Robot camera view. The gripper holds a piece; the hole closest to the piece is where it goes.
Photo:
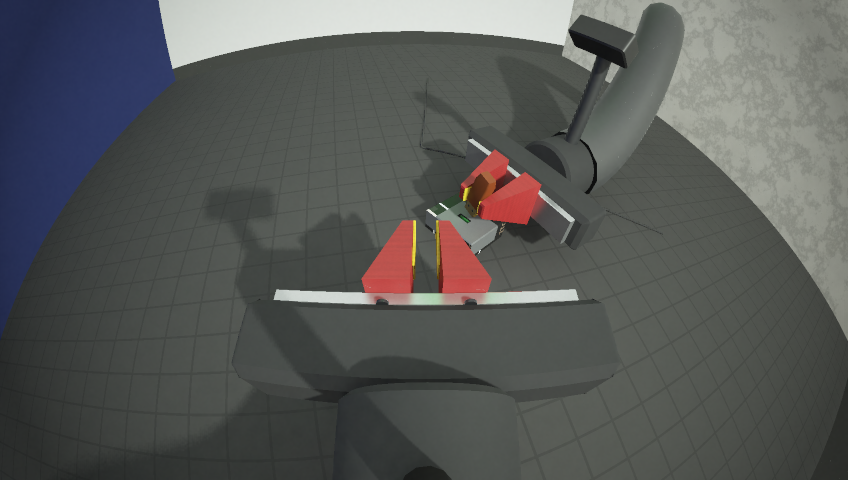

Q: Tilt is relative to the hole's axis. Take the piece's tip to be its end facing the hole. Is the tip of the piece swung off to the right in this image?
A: No.

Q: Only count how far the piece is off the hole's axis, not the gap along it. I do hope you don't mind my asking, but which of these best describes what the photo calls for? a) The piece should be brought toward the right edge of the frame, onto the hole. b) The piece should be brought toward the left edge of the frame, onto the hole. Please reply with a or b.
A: b

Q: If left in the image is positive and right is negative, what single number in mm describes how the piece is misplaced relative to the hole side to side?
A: -3.9 mm

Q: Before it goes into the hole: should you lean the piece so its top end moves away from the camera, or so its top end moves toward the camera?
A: away

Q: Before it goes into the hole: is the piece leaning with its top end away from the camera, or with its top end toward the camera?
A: toward

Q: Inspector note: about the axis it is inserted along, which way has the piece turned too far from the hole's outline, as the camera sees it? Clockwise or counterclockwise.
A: clockwise

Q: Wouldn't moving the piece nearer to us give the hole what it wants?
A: No

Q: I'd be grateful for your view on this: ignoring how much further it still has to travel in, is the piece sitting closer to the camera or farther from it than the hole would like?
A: closer
